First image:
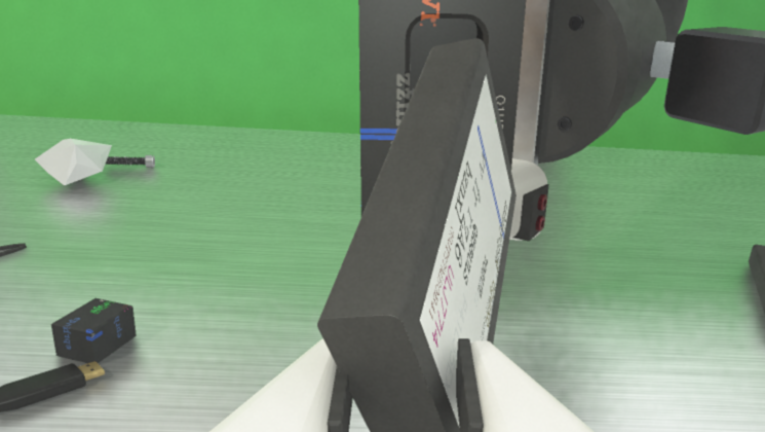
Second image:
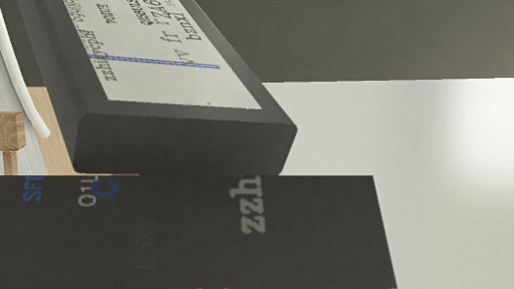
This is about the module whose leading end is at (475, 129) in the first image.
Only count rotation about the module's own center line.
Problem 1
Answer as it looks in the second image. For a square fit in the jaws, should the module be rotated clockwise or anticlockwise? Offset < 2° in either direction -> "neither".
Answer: anticlockwise

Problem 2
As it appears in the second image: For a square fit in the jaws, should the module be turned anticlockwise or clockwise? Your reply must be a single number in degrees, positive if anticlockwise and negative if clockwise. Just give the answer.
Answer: +17
